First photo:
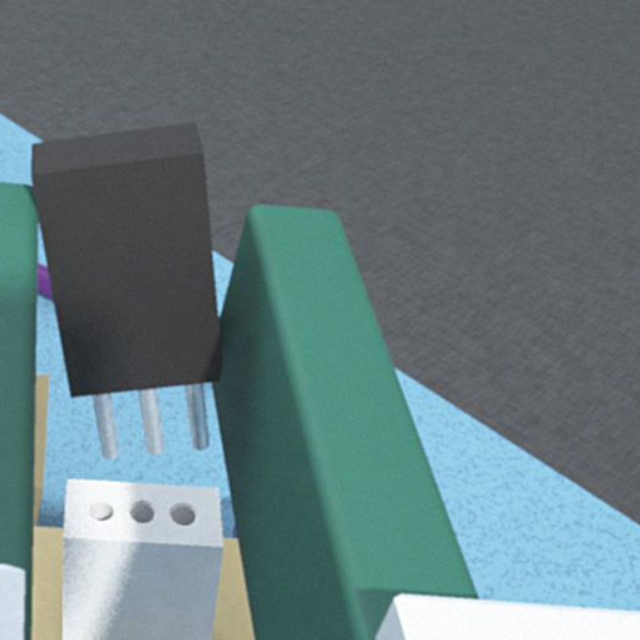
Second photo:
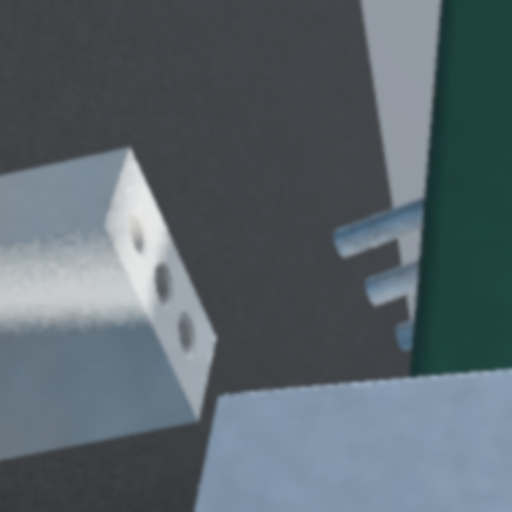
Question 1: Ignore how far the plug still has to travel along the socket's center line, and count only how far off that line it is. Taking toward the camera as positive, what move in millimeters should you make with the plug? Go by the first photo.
-4.7 mm
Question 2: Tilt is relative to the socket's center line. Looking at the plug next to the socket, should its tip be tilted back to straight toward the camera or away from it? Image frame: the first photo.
Its tip should be tilted back away from the camera.
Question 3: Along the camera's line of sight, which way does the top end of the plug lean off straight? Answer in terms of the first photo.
Away from the camera
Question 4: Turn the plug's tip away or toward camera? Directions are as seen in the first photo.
away
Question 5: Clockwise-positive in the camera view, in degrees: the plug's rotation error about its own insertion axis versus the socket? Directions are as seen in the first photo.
-4°
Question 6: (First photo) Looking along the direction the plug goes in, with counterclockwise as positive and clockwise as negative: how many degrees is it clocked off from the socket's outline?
4°
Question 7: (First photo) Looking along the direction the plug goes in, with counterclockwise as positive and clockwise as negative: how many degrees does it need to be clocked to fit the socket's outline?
-4°
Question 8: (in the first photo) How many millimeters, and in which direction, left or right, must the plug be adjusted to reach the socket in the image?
1.0 mm, left
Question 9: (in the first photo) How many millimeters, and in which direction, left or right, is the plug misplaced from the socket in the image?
1.0 mm, right
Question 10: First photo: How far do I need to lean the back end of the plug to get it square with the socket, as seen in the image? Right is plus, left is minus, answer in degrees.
9°
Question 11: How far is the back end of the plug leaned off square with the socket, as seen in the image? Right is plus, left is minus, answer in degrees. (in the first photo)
-9°
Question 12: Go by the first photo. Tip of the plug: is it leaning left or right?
Right.
